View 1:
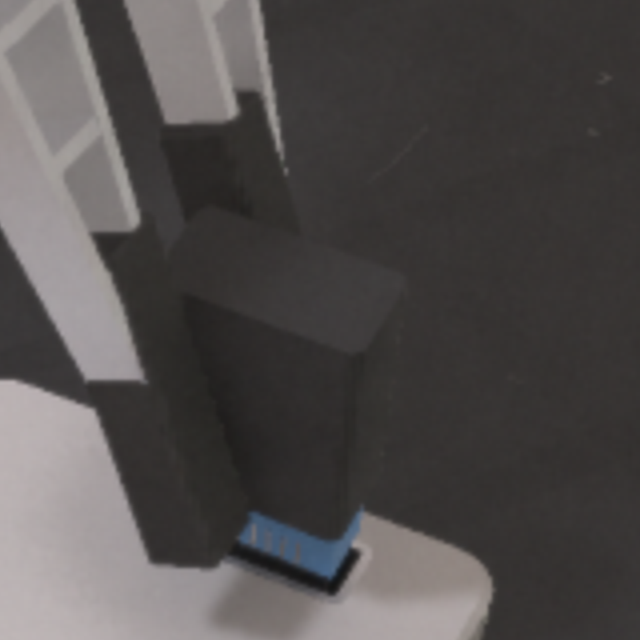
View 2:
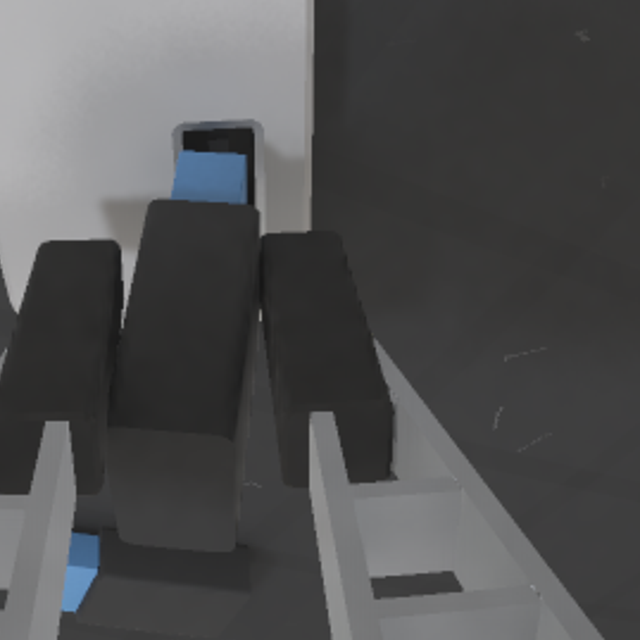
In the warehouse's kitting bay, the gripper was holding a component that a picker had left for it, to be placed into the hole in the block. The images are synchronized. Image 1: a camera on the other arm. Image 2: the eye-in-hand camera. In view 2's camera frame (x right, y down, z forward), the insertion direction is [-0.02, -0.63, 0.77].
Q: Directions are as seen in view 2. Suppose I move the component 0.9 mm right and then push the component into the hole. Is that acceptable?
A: No. Swing the component's rear end 8 deg right, pivoting on its leading end. Then make that move, and guide it straight in.

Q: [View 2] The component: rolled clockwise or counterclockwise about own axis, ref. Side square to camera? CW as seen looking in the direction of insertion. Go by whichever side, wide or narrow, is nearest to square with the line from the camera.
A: Counterclockwise
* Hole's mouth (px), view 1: x=262, y=540
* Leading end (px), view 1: x=260, y=520
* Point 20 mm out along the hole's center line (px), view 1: x=282, y=406
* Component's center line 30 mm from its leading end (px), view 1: x=275, y=335
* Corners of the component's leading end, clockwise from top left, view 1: x=192, y=464, x=360, y=531, x=331, y=579, x=161, y=510
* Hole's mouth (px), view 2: x=221, y=195
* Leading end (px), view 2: x=215, y=215
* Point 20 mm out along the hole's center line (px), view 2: x=227, y=323
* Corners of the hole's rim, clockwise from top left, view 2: x=181, y=130, x=253, y=126, x=257, y=252, x=191, y=256
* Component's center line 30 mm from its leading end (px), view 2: x=182, y=425
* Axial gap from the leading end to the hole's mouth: 3.7 mm
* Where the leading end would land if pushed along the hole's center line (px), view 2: x=214, y=194
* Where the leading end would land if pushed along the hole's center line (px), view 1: x=256, y=544
